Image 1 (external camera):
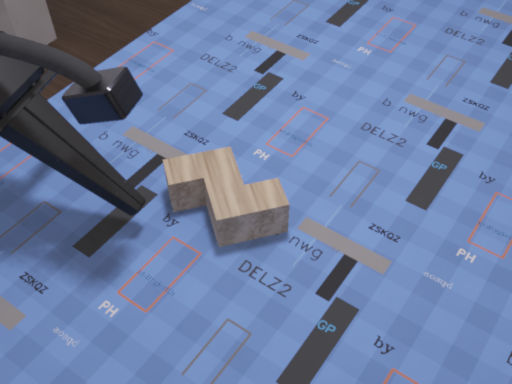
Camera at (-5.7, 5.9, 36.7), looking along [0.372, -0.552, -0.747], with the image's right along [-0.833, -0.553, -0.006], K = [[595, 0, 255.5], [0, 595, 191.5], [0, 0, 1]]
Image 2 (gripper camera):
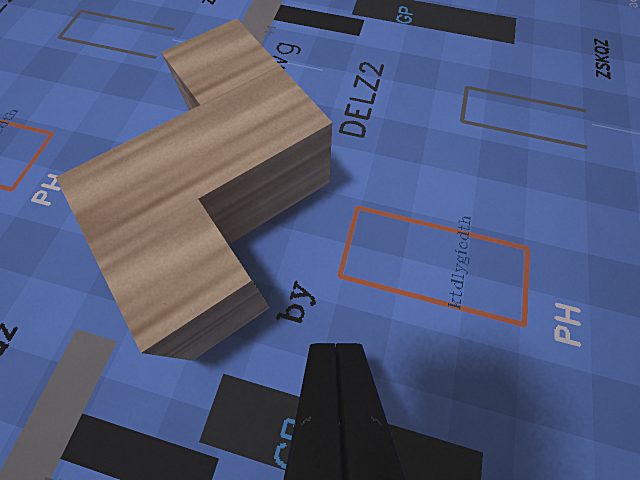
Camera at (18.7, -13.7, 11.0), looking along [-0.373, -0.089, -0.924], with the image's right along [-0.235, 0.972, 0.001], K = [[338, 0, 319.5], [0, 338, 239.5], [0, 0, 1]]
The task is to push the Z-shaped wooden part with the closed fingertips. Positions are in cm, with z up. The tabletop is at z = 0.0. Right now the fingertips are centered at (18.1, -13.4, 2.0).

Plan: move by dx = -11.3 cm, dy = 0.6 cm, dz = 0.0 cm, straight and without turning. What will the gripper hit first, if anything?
Nothing
